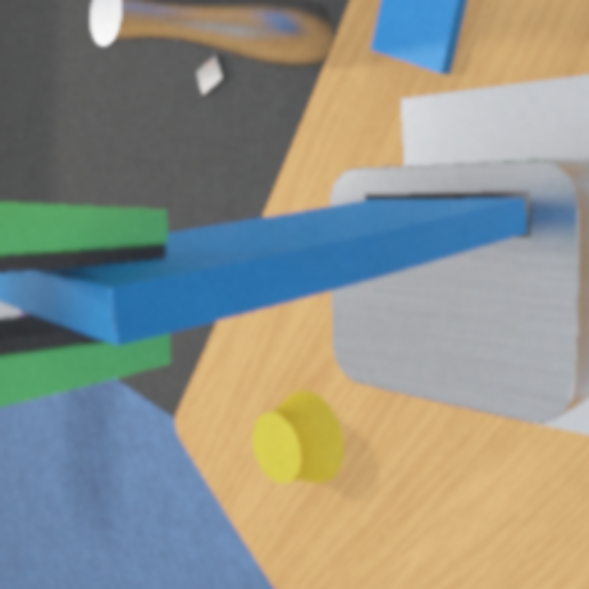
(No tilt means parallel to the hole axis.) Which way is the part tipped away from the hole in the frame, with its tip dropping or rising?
rising
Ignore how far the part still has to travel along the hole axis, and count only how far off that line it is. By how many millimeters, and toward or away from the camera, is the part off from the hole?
1.1 mm toward the camera.
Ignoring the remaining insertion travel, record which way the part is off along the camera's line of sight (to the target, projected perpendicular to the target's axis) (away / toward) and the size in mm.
Toward, 1.1 mm
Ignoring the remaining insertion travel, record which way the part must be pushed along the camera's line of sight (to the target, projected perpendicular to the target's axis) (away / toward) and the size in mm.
Away, 1.1 mm
